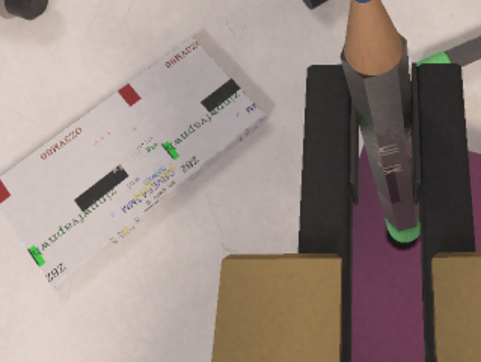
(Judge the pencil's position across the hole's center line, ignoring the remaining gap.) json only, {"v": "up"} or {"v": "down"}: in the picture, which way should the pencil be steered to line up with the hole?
{"v": "up"}
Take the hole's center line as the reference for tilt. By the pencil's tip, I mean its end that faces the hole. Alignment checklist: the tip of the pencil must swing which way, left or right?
left
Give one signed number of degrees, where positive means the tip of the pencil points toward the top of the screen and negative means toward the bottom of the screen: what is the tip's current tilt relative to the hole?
3
